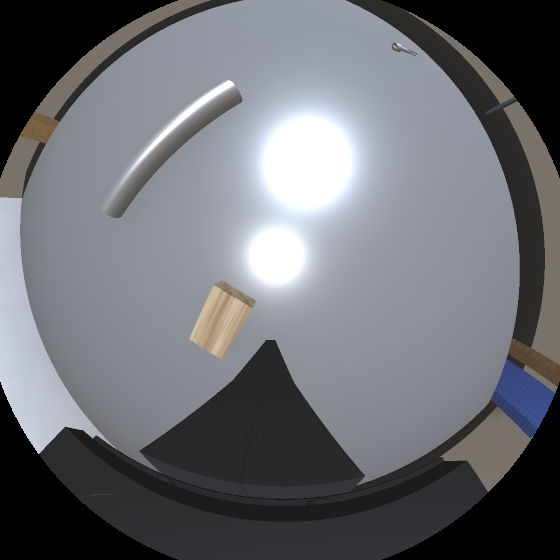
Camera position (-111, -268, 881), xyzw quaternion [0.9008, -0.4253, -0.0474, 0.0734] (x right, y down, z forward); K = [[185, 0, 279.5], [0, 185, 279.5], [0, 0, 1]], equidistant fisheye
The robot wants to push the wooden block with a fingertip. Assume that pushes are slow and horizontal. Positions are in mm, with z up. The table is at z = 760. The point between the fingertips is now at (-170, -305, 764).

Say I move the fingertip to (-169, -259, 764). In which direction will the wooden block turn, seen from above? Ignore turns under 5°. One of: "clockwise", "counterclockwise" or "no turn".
counterclockwise

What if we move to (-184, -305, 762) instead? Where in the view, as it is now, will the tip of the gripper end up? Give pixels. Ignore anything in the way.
(259, 356)

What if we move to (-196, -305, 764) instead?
(250, 367)

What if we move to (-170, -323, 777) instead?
(290, 369)
